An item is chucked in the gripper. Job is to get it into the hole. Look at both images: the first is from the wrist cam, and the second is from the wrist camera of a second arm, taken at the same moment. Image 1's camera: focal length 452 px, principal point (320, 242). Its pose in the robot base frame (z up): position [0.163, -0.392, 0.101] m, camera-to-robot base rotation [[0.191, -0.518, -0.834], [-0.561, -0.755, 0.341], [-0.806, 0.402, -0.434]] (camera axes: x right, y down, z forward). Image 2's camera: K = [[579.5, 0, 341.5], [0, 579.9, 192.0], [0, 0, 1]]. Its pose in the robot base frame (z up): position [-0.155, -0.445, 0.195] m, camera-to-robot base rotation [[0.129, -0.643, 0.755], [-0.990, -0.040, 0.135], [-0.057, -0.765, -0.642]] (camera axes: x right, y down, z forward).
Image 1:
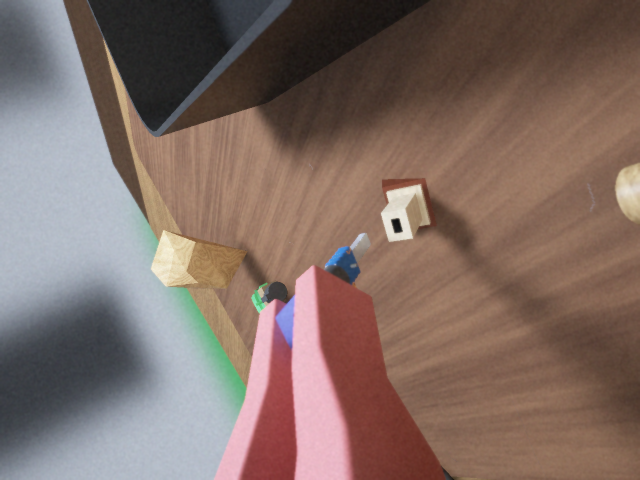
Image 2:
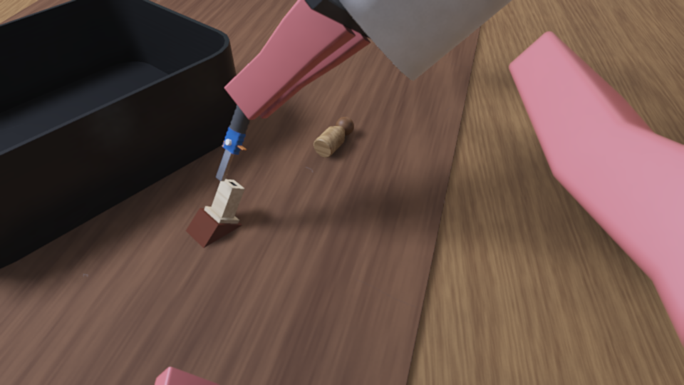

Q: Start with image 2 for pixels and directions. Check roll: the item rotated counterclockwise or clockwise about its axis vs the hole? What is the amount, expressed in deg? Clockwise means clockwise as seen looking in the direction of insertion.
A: Counterclockwise, 5°
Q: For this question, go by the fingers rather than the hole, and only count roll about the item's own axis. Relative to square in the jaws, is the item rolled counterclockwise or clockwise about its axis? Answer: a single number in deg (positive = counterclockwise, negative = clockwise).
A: -24
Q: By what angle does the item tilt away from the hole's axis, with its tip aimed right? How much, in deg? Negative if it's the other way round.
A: 0
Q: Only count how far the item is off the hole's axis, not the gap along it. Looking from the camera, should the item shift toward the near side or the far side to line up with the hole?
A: Far side
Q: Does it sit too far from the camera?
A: No.
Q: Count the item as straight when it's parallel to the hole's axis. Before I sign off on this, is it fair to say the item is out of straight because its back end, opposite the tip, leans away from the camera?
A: No
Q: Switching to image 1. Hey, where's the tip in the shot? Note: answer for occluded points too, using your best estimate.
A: (365, 239)
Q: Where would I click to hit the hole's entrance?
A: (396, 225)
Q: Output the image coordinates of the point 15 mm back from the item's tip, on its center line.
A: (349, 260)
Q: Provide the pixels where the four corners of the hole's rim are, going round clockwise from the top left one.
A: (390, 219), (399, 217), (403, 232), (394, 233)
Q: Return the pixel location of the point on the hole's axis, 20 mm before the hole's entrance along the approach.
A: (379, 252)
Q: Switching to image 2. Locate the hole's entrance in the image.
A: (233, 183)
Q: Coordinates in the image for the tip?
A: (220, 179)
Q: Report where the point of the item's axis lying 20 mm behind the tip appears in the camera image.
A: (233, 141)
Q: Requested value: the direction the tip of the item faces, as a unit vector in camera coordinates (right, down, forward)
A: [-0.38, 0.88, 0.29]
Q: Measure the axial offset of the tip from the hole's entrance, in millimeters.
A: 3 mm
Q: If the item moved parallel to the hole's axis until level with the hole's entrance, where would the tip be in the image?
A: (218, 184)
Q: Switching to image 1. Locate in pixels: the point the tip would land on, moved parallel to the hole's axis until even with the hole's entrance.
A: (367, 236)
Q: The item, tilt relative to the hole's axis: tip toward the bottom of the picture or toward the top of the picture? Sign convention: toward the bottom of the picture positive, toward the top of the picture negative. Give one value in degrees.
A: -2
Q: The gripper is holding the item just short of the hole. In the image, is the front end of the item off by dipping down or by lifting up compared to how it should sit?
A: up
